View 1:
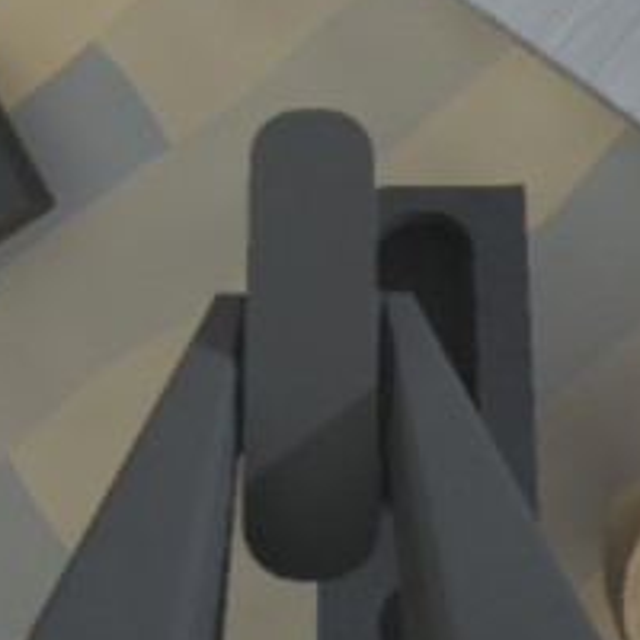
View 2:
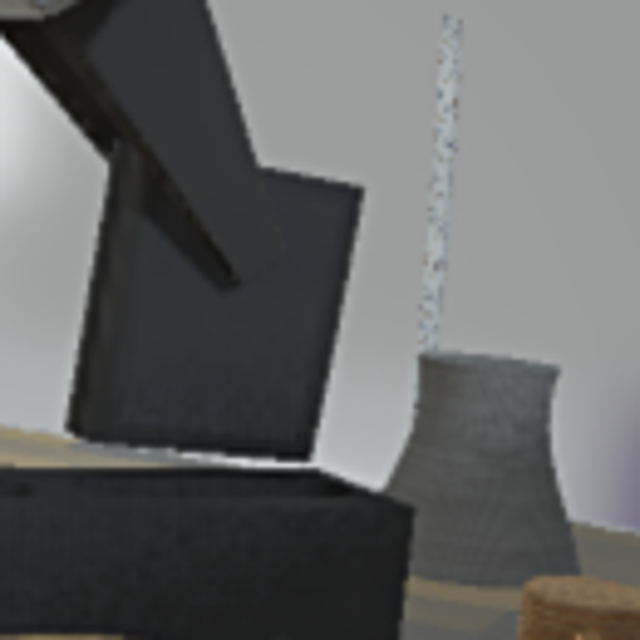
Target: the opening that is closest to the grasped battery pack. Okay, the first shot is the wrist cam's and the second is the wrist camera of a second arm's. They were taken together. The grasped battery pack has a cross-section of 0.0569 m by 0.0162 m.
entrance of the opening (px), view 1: (425, 367)
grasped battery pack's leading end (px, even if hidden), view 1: (319, 354)
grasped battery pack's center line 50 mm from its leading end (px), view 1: (313, 335)
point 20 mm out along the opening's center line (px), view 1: (429, 373)
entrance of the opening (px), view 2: (216, 487)
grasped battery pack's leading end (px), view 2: (191, 445)
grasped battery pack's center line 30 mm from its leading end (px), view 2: (216, 309)
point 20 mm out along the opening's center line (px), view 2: (224, 389)
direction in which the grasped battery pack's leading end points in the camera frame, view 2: [-0.17, 0.97, 0.19]
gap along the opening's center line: 5.1 mm
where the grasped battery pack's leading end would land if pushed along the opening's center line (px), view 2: (189, 468)
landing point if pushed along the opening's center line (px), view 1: (322, 353)
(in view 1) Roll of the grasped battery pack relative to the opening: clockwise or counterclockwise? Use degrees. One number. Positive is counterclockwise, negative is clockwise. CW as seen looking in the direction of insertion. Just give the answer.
0
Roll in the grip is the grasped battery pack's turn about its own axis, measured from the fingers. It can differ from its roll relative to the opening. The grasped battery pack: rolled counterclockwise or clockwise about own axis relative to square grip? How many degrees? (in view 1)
0°
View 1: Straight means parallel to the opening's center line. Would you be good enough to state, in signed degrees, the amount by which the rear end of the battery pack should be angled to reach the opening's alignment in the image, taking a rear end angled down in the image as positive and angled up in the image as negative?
+5°
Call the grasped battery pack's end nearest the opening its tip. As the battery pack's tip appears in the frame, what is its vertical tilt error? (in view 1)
Tip tilted down
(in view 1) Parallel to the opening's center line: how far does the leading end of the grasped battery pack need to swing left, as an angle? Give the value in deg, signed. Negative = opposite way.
-4
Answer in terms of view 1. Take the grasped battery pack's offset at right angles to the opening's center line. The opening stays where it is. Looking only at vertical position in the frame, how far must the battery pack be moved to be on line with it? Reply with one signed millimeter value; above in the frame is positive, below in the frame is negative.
-2.6 mm
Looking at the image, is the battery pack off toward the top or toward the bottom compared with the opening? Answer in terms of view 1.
It's off toward the top of the image.
